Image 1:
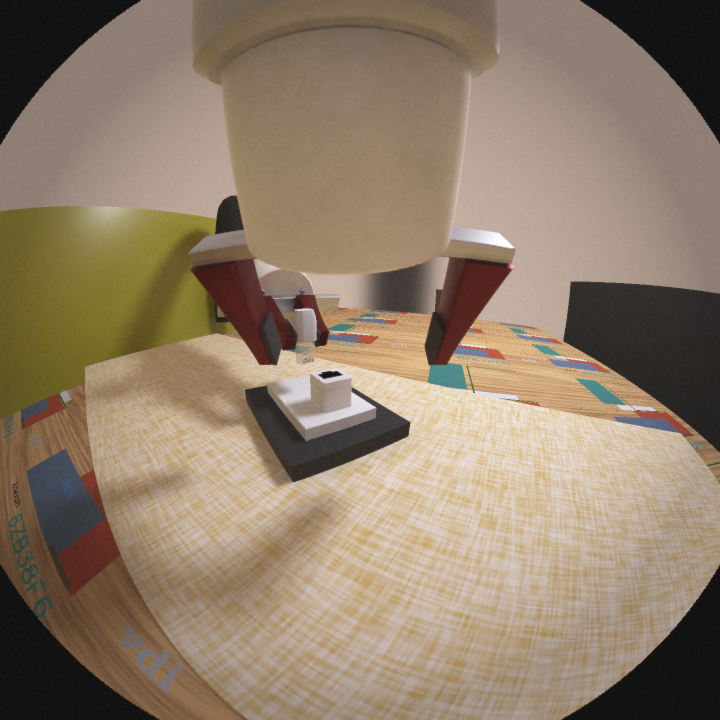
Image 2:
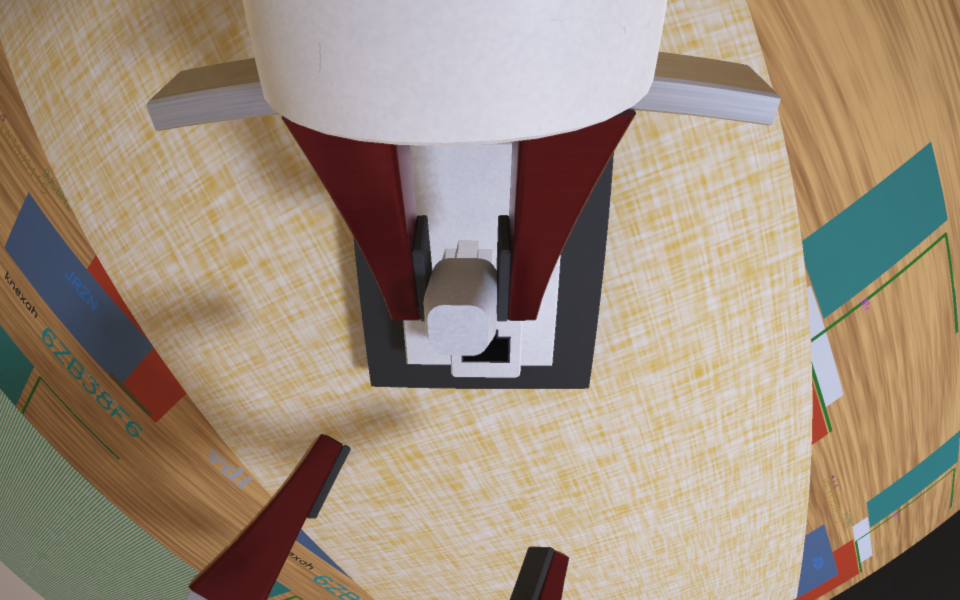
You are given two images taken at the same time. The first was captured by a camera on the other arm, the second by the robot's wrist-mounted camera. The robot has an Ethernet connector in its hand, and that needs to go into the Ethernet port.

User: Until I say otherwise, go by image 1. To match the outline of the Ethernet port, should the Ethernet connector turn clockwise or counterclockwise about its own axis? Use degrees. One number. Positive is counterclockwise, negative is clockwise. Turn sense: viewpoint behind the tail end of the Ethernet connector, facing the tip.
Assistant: 0
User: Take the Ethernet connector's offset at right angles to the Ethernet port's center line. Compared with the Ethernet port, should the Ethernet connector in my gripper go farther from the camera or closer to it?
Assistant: It should go closer to the camera.
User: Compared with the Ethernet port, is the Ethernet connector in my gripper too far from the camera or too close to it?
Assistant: It's too far from the camera.
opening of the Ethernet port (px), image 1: (330, 374)
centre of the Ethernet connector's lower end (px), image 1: (305, 362)
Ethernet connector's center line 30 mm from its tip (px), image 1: (303, 317)
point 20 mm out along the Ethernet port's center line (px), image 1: (330, 342)
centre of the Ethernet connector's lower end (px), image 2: (468, 260)
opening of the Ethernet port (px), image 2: (485, 349)
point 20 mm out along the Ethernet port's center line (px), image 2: (485, 393)
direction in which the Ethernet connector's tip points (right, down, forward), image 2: [0.04, -0.44, 0.90]
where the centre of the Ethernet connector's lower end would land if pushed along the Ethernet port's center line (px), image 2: (469, 259)
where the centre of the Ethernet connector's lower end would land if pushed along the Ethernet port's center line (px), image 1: (305, 363)
